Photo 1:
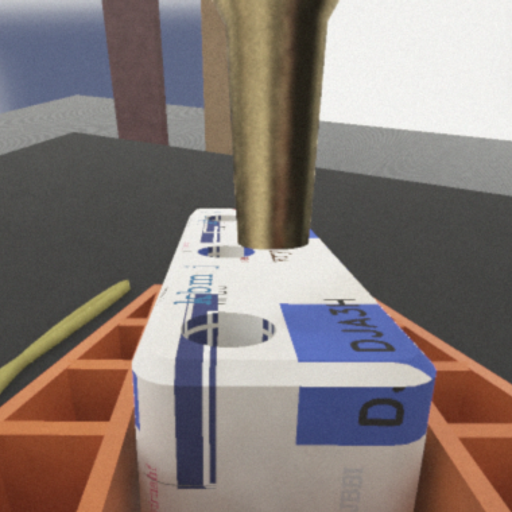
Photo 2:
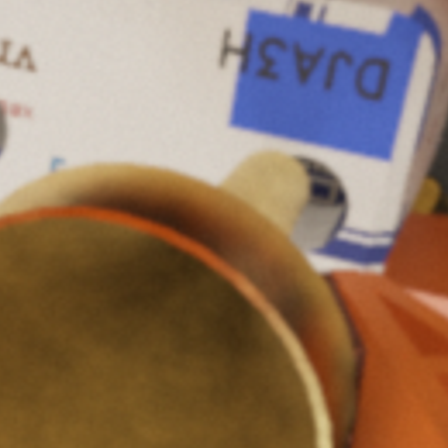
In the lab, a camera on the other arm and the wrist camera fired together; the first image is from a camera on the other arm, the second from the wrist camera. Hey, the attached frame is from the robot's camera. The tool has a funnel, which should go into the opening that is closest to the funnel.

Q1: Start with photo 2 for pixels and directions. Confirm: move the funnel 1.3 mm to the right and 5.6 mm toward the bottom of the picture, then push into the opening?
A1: Yes. It's already straight, so go ahead.
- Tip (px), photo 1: (272, 242)
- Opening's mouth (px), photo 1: (228, 328)
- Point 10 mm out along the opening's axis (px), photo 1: (229, 251)
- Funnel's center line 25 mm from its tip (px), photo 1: (276, 11)
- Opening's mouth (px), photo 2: (298, 204)
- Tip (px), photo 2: (270, 186)
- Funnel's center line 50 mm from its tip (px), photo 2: (121, 392)
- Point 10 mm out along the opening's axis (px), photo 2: (279, 232)
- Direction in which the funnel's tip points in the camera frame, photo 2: [0.39, -0.45, 0.81]
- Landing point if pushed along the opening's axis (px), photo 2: (291, 158)
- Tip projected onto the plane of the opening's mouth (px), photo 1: (269, 323)

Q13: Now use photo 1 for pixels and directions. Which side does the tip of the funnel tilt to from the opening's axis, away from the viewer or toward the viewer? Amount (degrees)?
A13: 0°

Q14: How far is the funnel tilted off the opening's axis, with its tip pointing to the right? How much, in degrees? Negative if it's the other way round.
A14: 1

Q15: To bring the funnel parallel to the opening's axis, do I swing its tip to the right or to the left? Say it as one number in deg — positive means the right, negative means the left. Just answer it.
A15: -1
